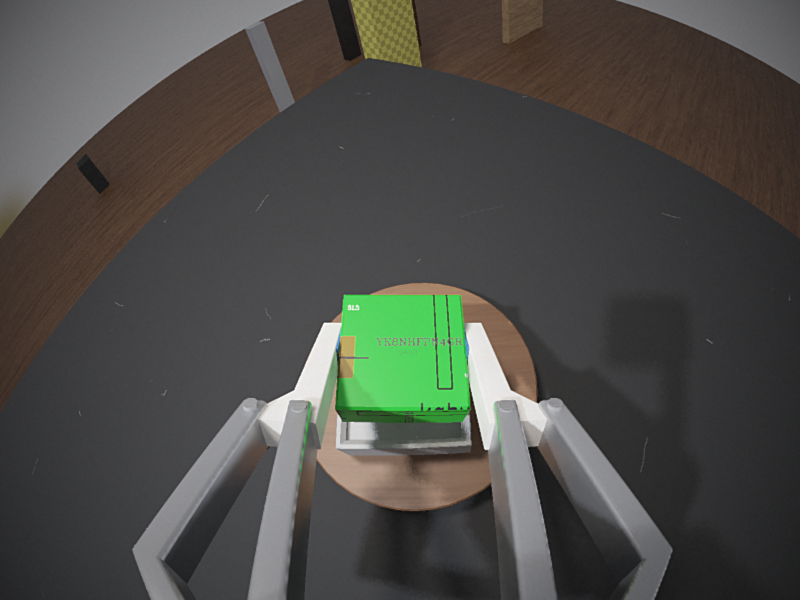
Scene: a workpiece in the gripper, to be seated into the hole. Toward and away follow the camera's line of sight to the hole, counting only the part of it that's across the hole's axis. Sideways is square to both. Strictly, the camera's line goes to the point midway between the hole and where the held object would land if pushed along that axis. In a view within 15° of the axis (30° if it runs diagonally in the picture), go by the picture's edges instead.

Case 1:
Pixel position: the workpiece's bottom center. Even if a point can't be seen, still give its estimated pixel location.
(402, 368)

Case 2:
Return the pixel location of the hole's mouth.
(401, 383)

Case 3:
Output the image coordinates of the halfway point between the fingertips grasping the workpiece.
(402, 335)

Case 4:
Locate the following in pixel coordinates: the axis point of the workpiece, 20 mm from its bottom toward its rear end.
(402, 347)

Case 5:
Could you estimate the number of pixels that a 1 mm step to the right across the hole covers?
2.3

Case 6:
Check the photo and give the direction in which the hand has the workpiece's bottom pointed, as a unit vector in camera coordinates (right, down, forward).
[0.00, 0.52, 0.86]

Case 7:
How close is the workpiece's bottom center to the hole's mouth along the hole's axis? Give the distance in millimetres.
15.0 mm

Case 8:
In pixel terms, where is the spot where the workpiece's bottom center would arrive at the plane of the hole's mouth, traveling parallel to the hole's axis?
(407, 380)

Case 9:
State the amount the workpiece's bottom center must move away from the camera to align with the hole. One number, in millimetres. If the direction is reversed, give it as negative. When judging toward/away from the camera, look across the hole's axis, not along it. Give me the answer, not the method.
-0.3

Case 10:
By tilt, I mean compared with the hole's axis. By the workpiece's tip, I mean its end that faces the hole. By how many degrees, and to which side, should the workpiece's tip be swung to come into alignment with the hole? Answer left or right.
8 degrees, right

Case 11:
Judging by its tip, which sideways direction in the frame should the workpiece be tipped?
Right
